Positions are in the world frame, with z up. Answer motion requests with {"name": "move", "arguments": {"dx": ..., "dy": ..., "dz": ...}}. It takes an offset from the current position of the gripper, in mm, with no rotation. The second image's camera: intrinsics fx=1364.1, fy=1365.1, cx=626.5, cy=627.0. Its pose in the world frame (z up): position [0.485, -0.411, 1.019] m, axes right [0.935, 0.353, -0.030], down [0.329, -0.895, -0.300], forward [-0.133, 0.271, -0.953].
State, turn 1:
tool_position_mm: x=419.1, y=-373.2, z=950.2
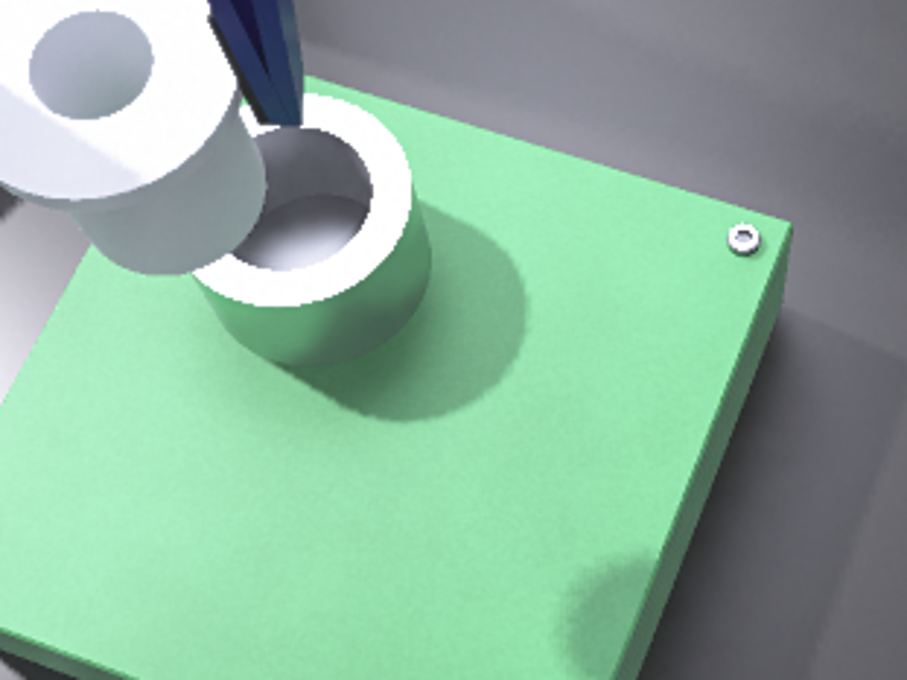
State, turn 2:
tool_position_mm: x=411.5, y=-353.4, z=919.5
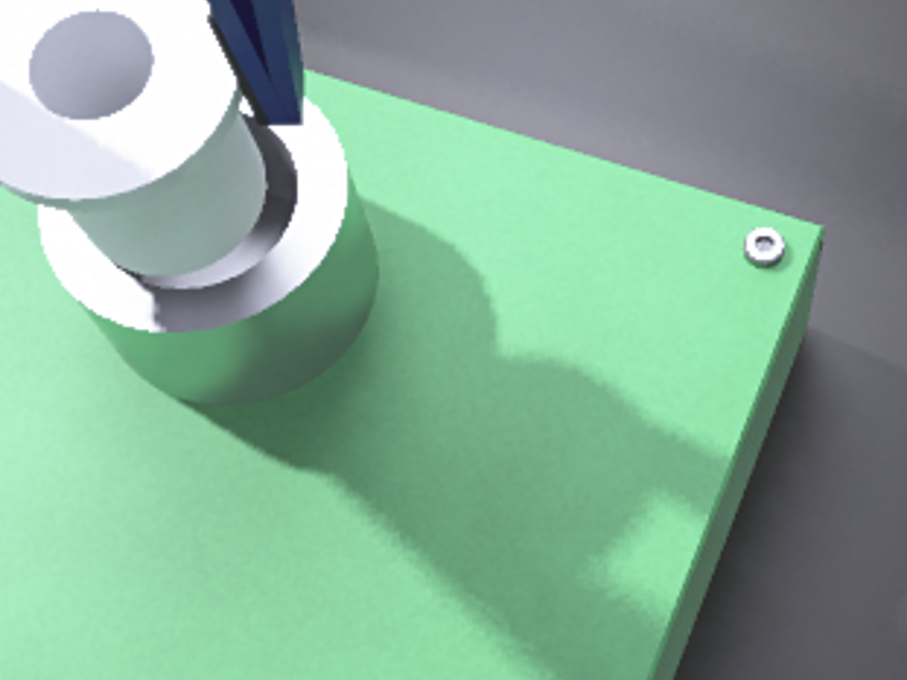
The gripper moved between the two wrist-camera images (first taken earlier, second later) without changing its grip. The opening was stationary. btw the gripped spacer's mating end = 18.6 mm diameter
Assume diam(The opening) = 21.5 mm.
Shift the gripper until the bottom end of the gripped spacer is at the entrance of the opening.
{"name": "move", "arguments": {"dx": 0.0, "dy": 2.0, "dz": -3.7}}
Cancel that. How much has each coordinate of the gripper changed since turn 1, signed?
x=-7.6, y=19.8, z=-30.7
